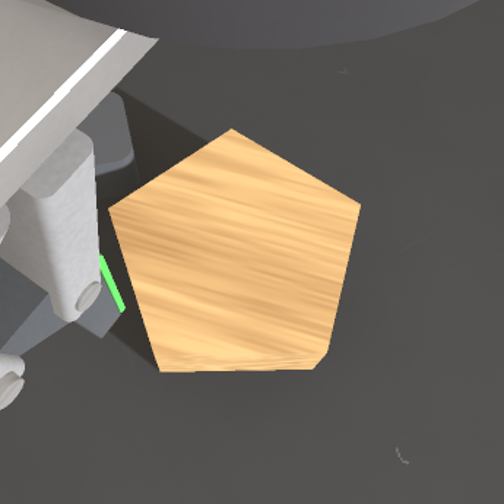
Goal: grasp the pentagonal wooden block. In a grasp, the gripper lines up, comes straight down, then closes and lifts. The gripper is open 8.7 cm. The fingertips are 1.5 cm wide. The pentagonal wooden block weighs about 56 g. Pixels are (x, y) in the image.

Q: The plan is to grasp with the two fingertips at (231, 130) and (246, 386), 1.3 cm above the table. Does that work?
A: Yes
